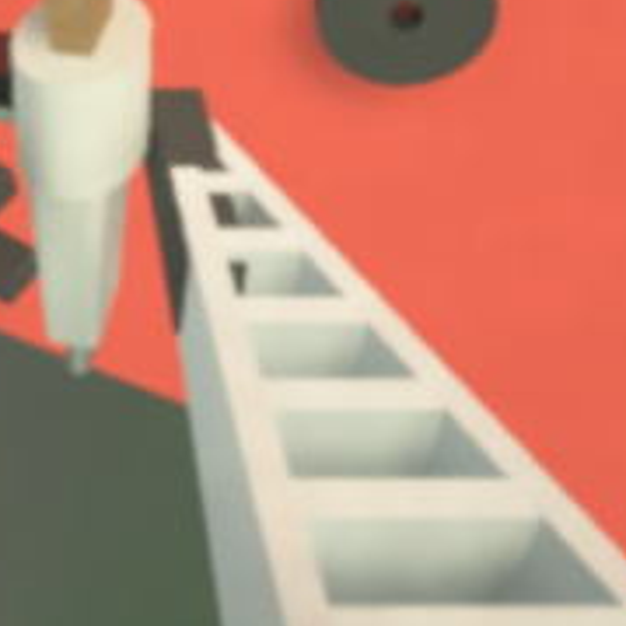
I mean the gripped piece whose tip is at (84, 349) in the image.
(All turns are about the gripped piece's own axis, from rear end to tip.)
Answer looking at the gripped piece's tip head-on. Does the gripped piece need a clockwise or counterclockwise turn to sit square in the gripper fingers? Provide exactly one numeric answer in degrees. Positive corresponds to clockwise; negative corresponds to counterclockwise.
18
